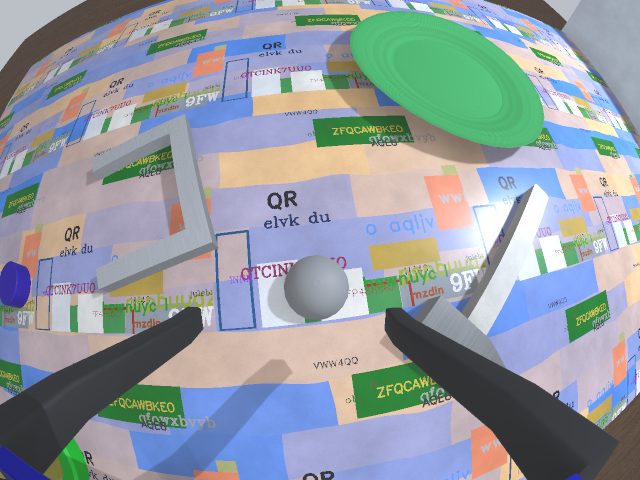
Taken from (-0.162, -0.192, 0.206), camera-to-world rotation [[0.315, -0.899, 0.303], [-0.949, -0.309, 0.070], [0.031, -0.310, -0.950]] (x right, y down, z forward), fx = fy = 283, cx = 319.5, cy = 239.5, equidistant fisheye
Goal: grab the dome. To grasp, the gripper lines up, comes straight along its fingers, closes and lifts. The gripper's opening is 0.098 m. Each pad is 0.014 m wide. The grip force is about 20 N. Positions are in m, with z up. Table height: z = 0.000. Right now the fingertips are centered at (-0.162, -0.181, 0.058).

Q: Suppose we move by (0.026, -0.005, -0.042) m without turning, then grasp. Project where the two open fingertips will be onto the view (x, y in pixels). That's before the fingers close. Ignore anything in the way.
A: (244, 289) and (386, 288)

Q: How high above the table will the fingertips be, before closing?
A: 0.016 m

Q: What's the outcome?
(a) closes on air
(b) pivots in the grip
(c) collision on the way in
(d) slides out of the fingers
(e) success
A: d

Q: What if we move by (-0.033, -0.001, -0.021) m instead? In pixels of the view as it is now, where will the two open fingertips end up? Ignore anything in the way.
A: (200, 370) and (361, 374)

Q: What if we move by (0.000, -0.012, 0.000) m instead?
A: (220, 327) and (404, 325)
